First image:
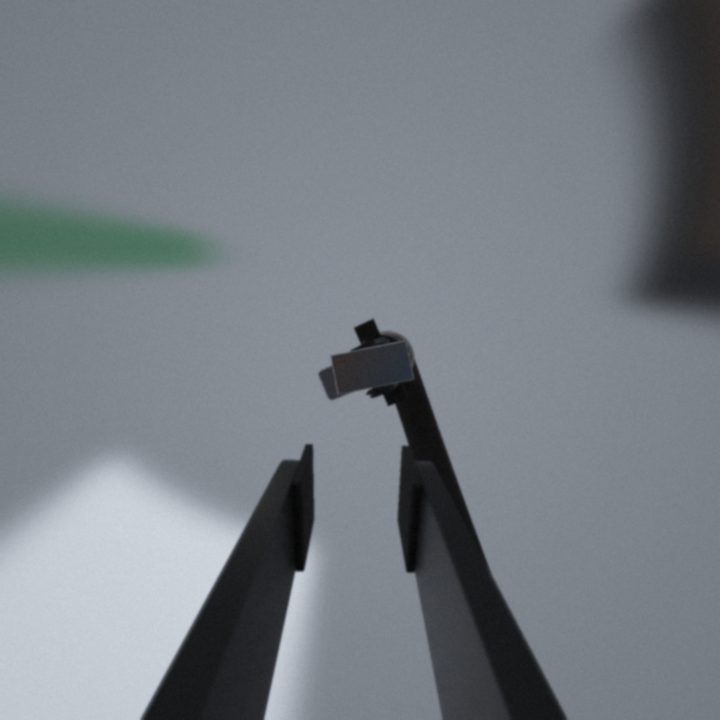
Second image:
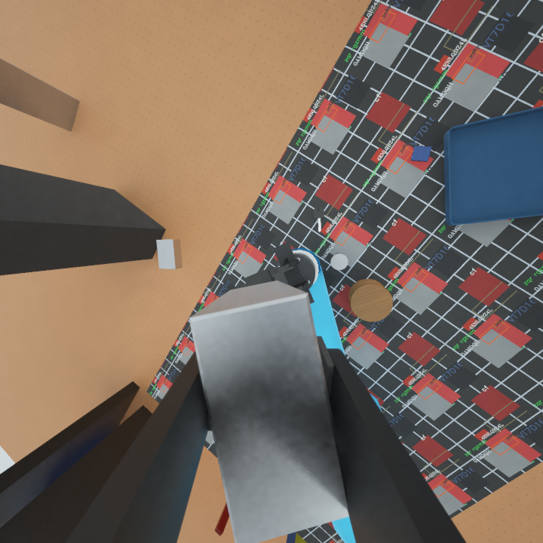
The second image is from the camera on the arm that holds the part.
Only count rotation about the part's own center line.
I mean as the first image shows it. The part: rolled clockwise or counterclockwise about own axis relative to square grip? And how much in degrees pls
Clockwise, 12.4°

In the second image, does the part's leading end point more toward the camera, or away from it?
Away

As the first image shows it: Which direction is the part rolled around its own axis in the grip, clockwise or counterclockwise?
Clockwise
